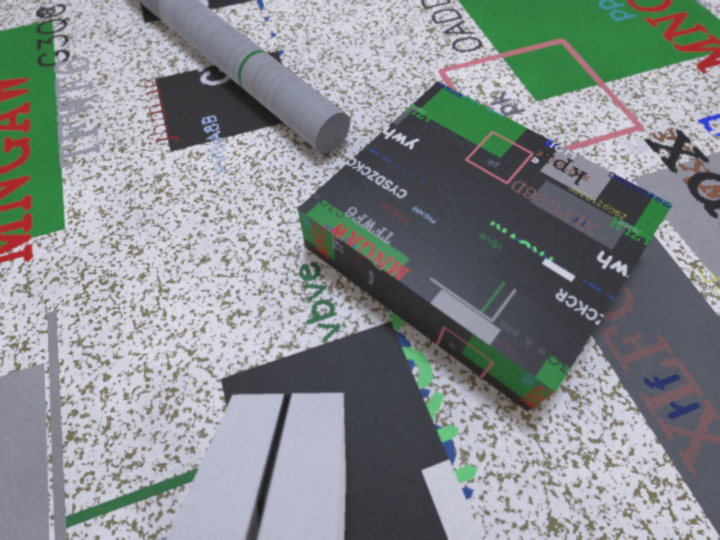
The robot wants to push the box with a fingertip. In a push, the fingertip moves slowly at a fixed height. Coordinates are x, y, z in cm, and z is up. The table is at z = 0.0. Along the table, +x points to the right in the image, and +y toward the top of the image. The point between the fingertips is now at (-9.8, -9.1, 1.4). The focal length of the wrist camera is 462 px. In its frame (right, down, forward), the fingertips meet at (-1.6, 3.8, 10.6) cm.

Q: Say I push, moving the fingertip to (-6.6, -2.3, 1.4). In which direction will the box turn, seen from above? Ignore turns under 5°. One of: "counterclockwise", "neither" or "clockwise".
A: clockwise

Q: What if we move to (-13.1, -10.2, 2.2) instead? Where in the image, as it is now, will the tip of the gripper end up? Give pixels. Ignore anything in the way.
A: (120, 486)

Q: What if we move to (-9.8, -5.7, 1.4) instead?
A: (300, 300)

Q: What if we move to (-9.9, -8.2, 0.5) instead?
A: (292, 407)

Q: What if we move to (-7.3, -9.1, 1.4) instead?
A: (400, 436)

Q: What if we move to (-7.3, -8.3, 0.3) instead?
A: (392, 410)
